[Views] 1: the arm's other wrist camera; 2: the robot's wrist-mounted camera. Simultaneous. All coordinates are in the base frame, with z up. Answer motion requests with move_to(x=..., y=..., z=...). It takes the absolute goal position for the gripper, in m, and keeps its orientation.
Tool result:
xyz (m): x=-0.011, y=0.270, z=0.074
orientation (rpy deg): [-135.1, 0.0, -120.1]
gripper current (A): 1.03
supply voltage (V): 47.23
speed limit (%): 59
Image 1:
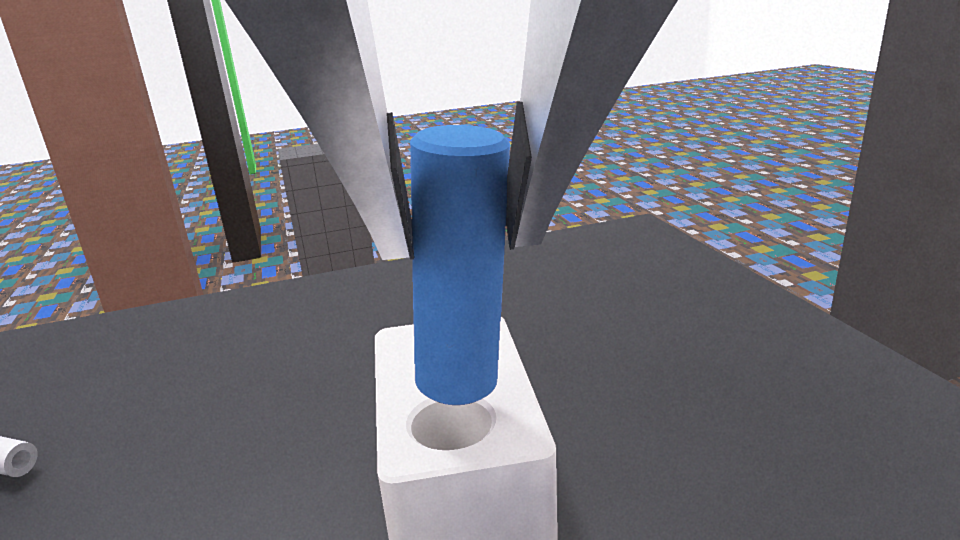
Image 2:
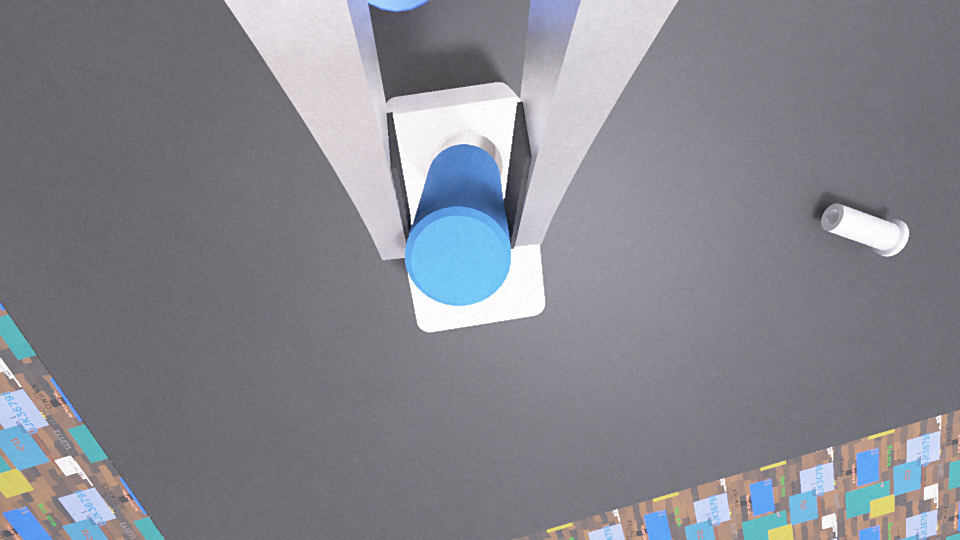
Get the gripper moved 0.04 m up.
move_to(x=-0.011, y=0.270, z=0.114)
